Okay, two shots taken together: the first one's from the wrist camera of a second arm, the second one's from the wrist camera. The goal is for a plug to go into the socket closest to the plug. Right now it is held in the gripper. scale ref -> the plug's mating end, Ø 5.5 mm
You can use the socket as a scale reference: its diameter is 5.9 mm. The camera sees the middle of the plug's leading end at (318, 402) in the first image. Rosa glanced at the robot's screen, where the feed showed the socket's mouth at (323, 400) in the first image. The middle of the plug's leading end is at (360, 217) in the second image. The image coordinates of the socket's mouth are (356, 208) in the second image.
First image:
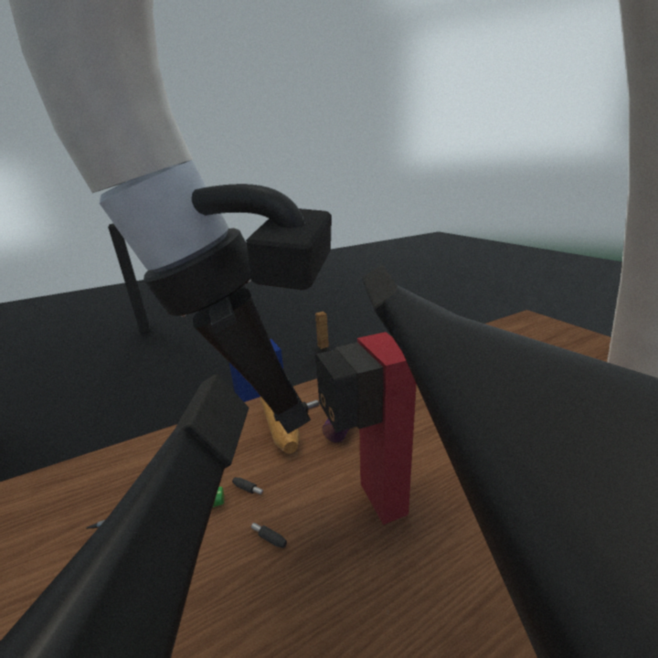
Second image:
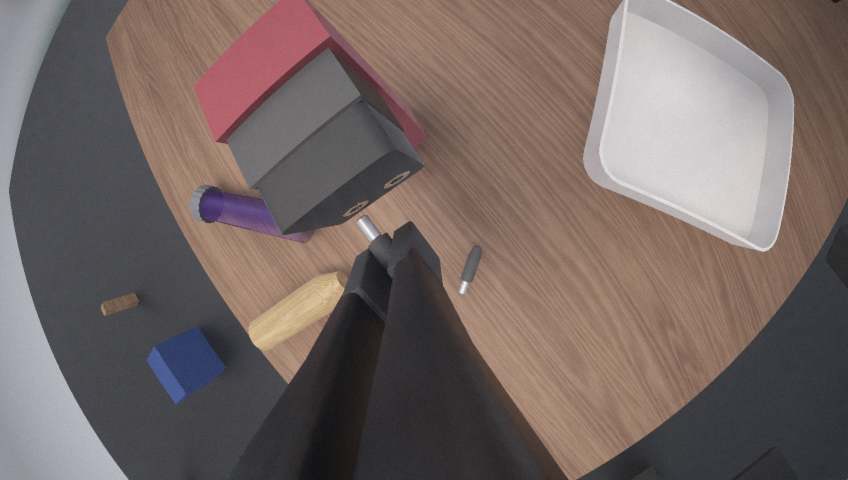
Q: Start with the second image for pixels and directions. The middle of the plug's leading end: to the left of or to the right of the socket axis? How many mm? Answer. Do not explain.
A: 0.3 mm left

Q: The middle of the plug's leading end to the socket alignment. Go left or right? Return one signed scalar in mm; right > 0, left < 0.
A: 0.3
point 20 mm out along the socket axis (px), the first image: (299, 406)
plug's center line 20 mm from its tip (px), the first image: (295, 410)
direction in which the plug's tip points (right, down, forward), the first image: [0.90, -0.23, 0.37]
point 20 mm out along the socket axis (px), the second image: (383, 252)
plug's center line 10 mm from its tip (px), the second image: (375, 237)
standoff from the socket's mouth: 3.6 mm
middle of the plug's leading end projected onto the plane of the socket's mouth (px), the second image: (355, 210)
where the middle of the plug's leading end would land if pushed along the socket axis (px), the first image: (322, 401)
